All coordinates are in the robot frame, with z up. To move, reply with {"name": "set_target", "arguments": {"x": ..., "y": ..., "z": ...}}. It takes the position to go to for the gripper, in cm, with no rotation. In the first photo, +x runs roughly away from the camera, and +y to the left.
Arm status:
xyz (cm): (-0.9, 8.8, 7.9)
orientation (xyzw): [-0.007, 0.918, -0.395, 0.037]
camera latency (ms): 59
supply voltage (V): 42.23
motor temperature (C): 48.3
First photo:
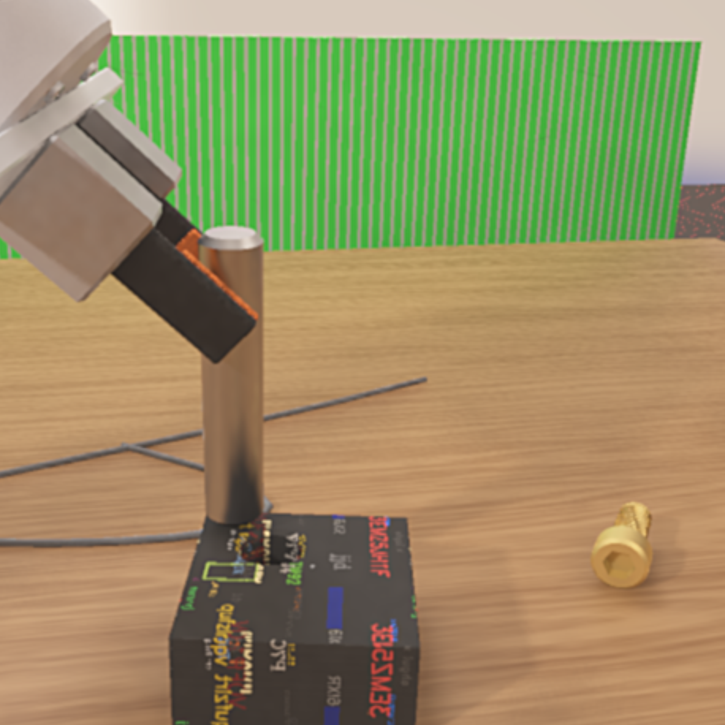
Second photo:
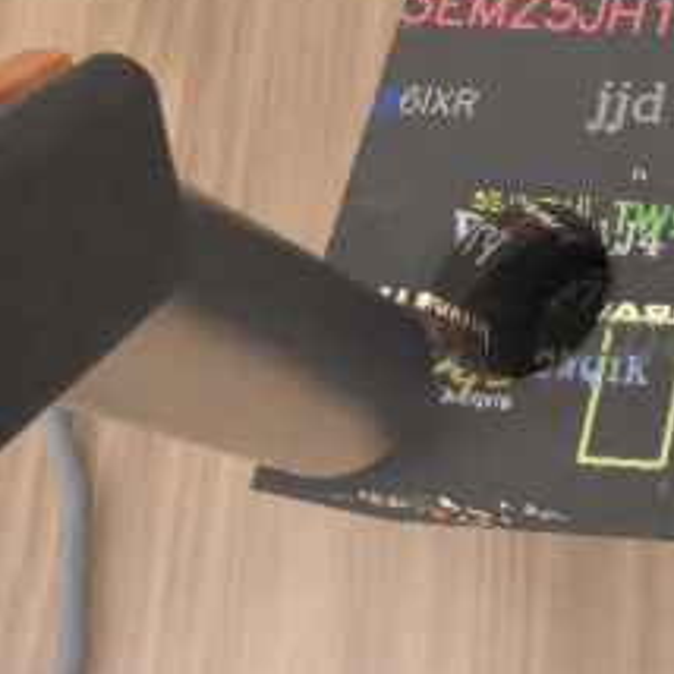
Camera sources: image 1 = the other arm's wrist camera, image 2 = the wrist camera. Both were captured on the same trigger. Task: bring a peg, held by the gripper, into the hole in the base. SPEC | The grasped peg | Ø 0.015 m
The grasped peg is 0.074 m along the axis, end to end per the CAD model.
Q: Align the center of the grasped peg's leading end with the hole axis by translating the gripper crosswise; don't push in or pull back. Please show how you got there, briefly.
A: Now at (-0.9, 8.8, 7.9)
Move by (-1.0, -1.0, 0.0)
x: -0.9 - 1.0 = -1.9
y: 8.8 - 1.0 = 7.8
z: 7.9 + 0.0 = 7.9
Answer: {"name": "set_target", "arguments": {"x": -1.9, "y": 7.8, "z": 7.9}}
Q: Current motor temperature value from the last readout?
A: 48.3 C
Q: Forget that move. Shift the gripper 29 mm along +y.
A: {"name": "set_target", "arguments": {"x": -0.9, "y": 11.7, "z": 7.9}}
